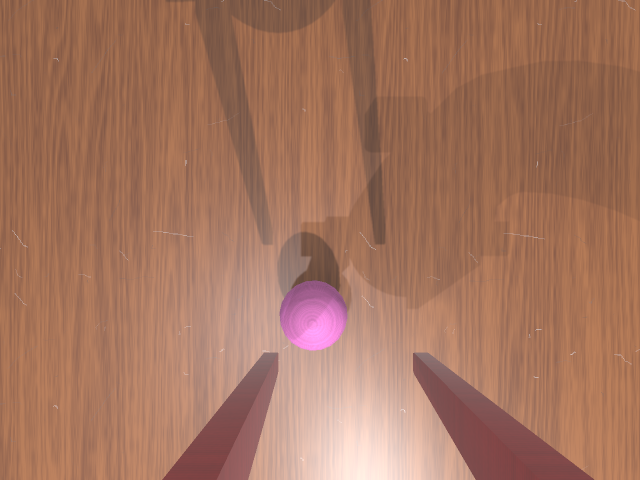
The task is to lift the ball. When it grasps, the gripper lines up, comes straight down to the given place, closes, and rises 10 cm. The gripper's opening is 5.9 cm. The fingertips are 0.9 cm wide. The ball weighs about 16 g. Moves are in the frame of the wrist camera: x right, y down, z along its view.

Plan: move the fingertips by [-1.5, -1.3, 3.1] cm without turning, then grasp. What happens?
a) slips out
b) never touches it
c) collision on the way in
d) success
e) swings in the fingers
d
